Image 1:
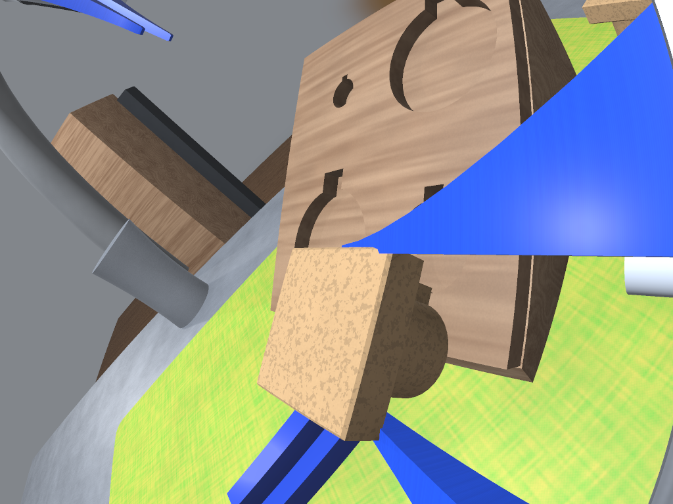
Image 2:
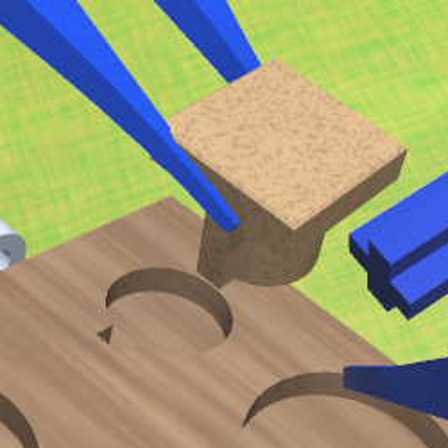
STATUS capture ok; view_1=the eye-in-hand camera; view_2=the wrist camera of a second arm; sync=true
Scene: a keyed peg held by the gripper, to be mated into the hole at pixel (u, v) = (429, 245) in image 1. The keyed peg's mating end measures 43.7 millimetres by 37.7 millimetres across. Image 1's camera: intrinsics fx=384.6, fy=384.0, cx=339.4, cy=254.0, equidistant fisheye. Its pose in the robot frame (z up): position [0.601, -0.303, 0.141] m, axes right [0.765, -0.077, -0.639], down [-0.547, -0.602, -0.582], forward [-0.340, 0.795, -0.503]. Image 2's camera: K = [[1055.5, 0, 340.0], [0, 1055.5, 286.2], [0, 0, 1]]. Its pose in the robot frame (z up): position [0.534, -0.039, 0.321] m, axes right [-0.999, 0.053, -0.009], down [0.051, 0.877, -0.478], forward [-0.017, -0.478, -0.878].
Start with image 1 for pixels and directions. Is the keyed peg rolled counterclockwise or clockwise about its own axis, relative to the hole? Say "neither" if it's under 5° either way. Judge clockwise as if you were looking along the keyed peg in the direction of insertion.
neither
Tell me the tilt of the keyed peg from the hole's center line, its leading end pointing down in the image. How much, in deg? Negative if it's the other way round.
11
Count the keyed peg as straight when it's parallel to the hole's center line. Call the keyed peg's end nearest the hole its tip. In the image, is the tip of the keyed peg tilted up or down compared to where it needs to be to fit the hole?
down
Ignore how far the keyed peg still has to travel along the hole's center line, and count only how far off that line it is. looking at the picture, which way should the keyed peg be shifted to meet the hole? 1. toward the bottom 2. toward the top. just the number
2
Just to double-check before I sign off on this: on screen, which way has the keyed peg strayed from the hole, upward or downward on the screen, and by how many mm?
Downward, 41.2 mm
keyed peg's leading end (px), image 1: (409, 349)
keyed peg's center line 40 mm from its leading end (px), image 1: (327, 331)
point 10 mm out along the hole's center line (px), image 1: (413, 242)
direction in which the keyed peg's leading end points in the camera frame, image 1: [0.76, 0.30, 0.57]
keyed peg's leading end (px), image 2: (261, 244)
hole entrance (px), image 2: (170, 309)
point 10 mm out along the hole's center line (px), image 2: (177, 284)
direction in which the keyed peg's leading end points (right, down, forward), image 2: [-0.20, 0.65, 0.73]
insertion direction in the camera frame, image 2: [-0.30, 0.74, 0.60]
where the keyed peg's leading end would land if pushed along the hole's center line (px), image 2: (255, 259)
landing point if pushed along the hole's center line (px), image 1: (420, 349)
